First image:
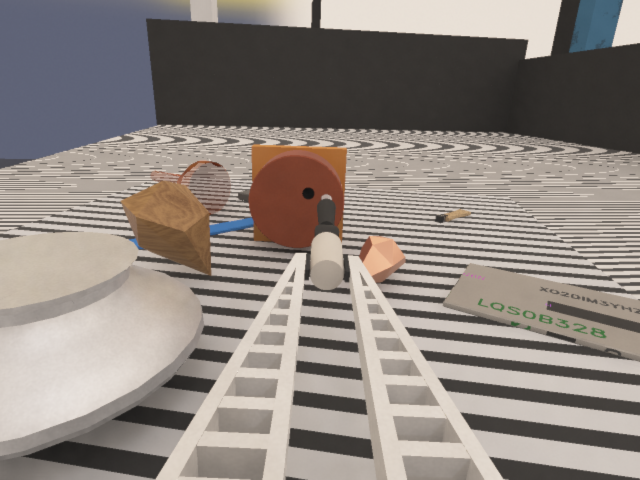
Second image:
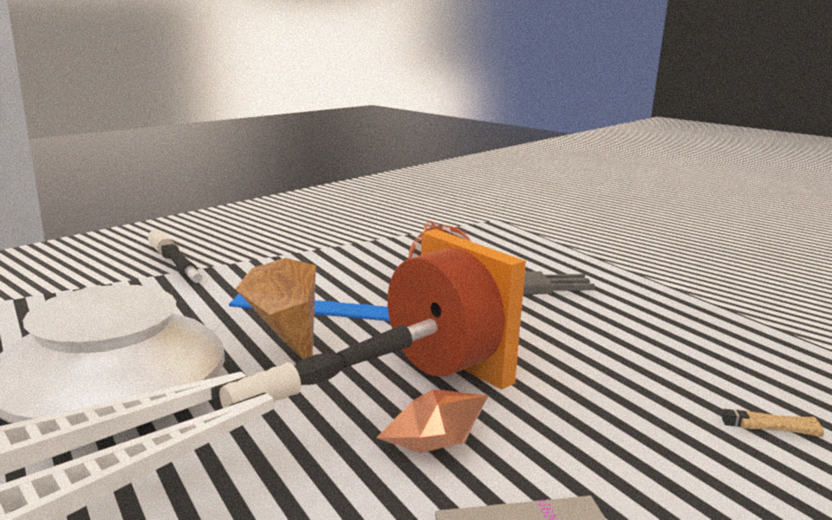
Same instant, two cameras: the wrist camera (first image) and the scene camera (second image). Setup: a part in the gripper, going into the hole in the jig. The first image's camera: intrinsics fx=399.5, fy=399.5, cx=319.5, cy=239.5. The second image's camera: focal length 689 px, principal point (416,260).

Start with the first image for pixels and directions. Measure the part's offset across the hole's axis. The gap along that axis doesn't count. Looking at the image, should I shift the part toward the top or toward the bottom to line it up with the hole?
Shift it toward the top of the image.
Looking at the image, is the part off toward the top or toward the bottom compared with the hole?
It's off toward the bottom of the image.
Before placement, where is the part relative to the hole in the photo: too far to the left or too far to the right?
It's too far to the right.
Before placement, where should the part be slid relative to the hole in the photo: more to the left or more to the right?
It should be slid more to the left.
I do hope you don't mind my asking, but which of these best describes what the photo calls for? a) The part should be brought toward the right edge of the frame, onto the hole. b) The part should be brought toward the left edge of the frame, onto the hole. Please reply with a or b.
b
